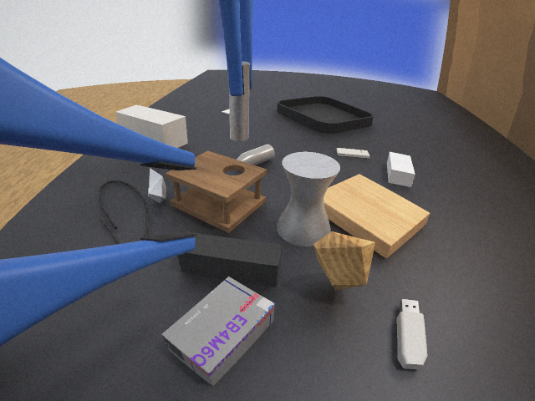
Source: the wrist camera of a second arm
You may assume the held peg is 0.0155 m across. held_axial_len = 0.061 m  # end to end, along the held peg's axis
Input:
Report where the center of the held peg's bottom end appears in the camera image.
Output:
x=239, y=137
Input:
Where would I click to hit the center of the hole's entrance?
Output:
x=233, y=170
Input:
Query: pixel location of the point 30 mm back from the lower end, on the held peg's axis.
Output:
x=239, y=102
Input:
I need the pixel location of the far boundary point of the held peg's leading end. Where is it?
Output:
x=239, y=133
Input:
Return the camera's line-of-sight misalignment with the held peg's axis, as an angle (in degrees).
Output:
65°
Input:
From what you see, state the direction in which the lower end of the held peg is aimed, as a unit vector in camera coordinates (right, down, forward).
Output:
[-0.03, 0.80, 0.60]
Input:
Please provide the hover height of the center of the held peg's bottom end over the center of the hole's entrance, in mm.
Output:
28.3 mm
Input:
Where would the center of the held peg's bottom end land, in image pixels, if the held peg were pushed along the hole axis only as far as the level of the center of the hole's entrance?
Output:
x=239, y=167
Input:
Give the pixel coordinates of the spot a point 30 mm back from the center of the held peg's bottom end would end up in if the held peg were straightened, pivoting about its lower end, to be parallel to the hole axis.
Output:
x=239, y=101
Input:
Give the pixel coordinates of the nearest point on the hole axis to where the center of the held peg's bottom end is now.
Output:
x=232, y=139
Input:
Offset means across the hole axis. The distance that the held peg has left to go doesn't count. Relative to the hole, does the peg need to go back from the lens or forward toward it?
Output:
Forward toward the lens, 4.0 mm.
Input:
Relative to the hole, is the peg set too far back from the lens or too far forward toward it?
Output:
Too far back from the lens, 4.0 mm.
